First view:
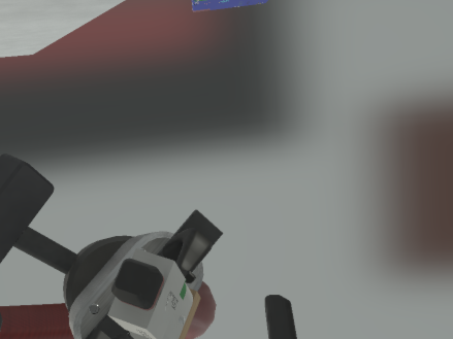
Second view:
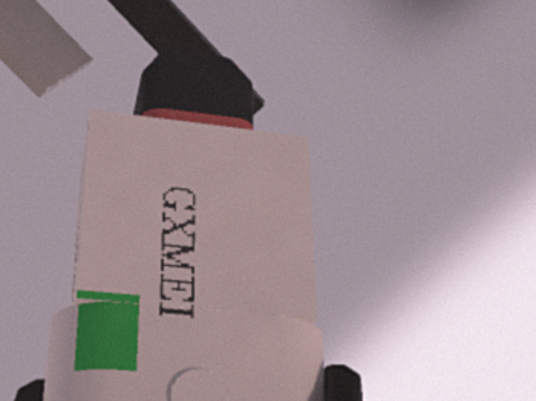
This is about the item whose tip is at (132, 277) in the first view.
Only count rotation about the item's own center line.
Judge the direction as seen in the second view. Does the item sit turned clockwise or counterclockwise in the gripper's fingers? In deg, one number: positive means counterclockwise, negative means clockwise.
-18.8
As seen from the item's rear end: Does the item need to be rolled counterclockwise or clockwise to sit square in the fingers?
Counterclockwise
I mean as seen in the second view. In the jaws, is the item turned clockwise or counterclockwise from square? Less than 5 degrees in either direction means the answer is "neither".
Clockwise
